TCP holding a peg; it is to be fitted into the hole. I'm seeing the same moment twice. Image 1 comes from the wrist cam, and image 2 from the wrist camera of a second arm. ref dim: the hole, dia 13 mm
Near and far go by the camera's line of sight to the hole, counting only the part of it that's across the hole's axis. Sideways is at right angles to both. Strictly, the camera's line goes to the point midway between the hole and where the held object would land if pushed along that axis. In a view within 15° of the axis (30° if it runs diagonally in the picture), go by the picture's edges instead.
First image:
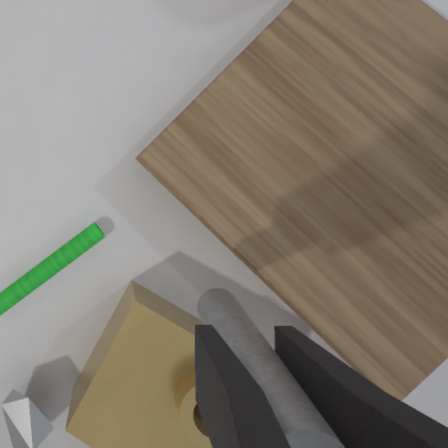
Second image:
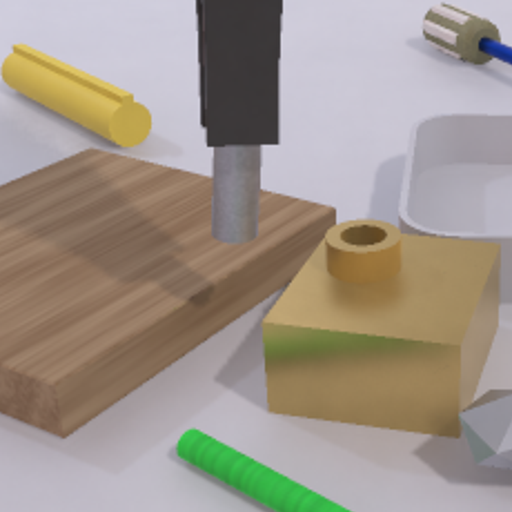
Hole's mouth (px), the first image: (214, 417)
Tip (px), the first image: (218, 307)
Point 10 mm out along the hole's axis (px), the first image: (224, 438)
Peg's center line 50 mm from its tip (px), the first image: (291, 433)
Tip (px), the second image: (234, 233)
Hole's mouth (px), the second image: (363, 235)
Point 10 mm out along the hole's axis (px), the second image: (362, 202)
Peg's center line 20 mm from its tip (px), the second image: (237, 164)
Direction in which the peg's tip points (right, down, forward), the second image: [-0.12, 0.91, 0.40]
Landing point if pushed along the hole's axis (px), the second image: (235, 249)
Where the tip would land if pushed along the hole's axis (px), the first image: (213, 302)
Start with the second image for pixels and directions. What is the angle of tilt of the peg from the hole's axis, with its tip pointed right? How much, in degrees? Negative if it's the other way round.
-6
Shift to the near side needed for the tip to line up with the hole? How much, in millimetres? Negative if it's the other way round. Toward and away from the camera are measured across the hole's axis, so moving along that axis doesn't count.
-3.9
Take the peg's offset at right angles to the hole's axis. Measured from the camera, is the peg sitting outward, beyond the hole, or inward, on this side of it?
Inward
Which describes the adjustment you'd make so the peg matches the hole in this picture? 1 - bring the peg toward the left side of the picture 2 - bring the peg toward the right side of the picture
2
